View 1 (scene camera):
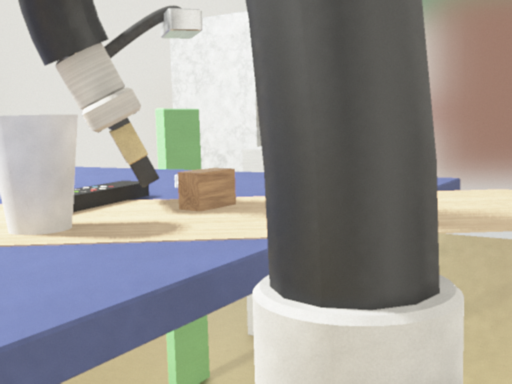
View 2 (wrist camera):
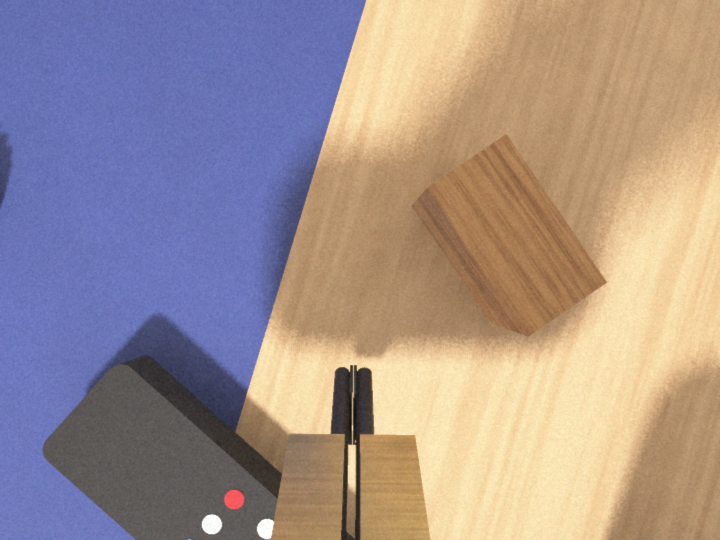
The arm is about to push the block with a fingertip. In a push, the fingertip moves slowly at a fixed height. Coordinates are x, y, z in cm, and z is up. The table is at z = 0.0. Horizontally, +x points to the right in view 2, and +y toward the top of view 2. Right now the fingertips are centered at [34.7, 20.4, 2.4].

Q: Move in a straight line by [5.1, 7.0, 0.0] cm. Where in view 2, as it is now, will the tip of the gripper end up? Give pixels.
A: [497, 189]

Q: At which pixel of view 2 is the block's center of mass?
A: [497, 239]

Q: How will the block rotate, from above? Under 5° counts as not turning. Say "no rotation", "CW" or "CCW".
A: CW

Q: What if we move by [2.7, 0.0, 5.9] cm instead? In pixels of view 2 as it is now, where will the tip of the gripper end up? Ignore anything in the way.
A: [473, 459]
